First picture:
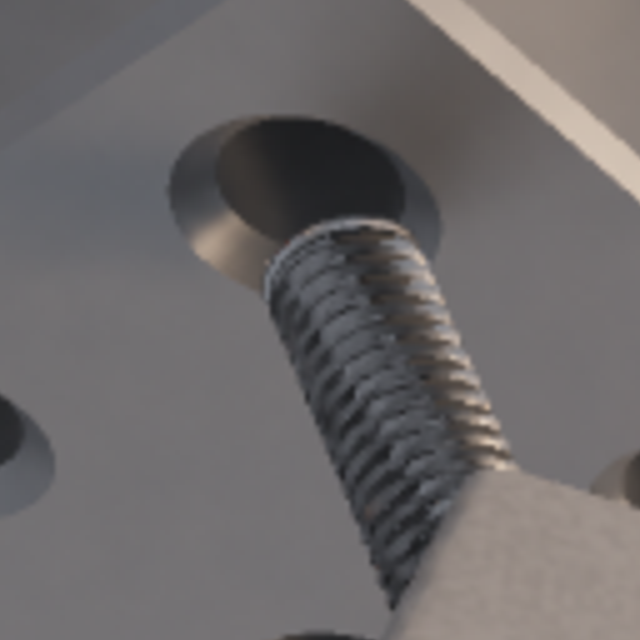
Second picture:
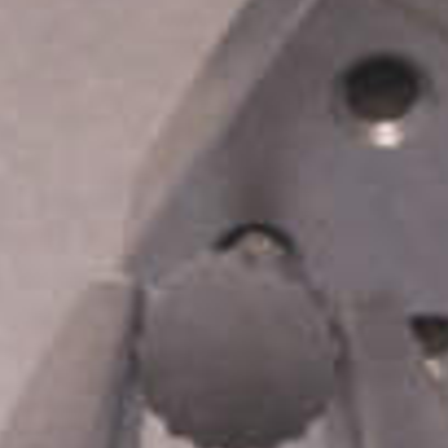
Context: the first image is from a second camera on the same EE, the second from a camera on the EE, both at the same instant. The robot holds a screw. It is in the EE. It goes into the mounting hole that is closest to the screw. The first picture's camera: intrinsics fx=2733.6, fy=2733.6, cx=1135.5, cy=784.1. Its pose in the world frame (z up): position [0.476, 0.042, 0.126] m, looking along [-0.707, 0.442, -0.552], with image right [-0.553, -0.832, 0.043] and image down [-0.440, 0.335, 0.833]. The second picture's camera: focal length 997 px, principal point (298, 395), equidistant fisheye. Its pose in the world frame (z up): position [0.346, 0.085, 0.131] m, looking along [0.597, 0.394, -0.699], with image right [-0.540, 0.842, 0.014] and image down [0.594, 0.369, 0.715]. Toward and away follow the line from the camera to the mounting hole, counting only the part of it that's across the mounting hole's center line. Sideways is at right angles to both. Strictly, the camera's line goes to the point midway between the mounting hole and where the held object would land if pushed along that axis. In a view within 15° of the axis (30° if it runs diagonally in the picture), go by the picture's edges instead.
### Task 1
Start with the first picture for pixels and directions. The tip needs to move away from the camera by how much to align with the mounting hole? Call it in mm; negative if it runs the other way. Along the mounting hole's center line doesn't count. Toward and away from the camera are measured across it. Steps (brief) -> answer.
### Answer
The first picture: tip at (340, 267), mounting hole at (306, 214)
The second picture: tip at (256, 262), mounting hole at (255, 261)
Let g be the gap along the axis, d the offset away from the first picture's camera, and s the offset to the right in the first picture
s ≈ 2.0 mm
In the first picture it looks 2.1 mm out along the axis: 0.72 g + 0.69 d - 0.01 s = 2.1
In the second picture it looks 0.1 mm across the axis (right is positive): 0.99 d - 0.11 s = 0.1
Solving: g = 2.6 mm, d = 0.3 mm
So: -0.3
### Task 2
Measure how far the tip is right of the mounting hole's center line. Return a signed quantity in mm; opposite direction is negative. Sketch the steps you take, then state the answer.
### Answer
Tip at (340, 267), mounting hole at (306, 214)
Gap along the axis ≈ 2.7 mm
Pushed straight in, it lands at (347, 227)
Its miss has a component of 42.5 px right
Scale that way ≈ 21.62 px/mm
Offset = 42.5 / 21.62 = 2.0 mm
So: 2.0
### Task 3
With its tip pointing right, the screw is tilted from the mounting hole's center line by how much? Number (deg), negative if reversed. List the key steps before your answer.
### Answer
Tip at (340, 267)
10 mm back along its center line: (408, 428)
If it were straight, that would be at (315, 425)
The difference has a component of 93.1 px right
At about 22.39 px/mm, that's 93.1 / 22.39 = 4.2 mm
Its rear end leans asin(4.2 / 10) = 25° that way, so its tip points left
So: -25
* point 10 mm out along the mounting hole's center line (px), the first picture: (279, 368)
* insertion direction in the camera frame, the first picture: [-0.04, -0.83, 0.55]
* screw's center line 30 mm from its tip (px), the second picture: (241, 333)
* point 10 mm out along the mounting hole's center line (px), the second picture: (254, 311)
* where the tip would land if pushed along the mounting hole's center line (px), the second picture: (256, 249)
